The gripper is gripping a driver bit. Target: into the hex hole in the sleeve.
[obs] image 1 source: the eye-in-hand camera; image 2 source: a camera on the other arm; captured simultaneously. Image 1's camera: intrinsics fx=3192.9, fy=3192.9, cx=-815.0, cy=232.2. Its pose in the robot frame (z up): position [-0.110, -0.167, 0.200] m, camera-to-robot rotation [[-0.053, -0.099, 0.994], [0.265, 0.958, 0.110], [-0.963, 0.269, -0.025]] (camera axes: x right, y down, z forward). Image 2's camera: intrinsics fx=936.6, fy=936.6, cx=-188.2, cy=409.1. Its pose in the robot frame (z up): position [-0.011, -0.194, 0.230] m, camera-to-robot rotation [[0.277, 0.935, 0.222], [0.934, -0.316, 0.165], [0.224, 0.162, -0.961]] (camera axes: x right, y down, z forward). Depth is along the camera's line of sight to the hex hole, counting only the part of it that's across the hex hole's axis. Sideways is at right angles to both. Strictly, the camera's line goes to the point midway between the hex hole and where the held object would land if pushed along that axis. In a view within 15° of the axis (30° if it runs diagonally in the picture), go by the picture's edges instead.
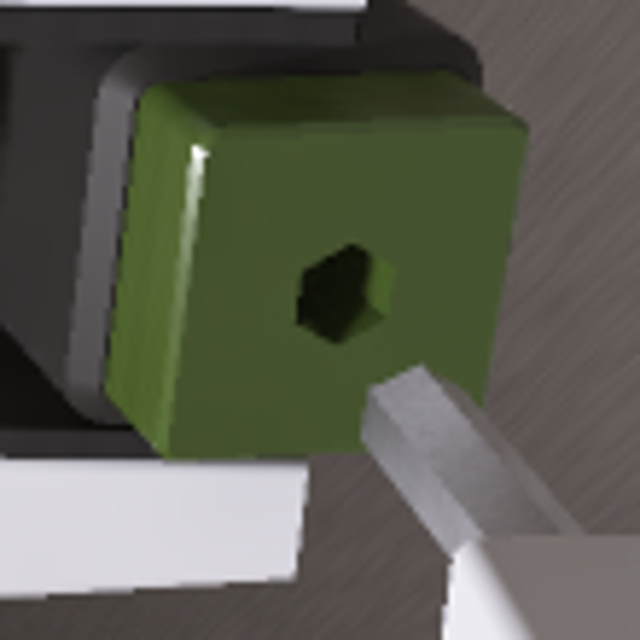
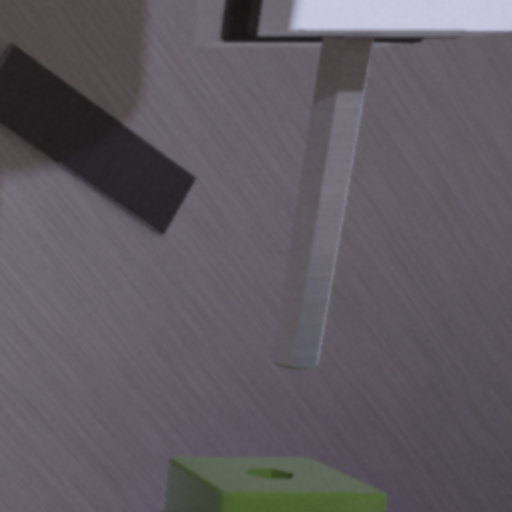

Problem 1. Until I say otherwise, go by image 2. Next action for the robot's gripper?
Swing the driver bit's rear end 3.3° left and 6.3° away from the camera, pivoting on its tip. Move the driver bit 1.3 mm left and 2.4 mm away from the camera. Then guide it straight in.
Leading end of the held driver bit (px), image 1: (409, 412)
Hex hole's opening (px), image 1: (344, 295)
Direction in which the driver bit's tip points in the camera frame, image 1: [0.01, -0.38, 0.93]
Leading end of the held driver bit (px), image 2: (294, 364)
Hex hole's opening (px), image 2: (269, 473)
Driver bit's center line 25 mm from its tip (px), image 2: (337, 103)
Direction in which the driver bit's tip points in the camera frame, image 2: [0.00, 0.95, 0.30]
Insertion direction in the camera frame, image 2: [0.00, 0.98, 0.18]
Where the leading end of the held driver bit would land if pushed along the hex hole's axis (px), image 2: (283, 480)
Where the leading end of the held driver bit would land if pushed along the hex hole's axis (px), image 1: (287, 300)
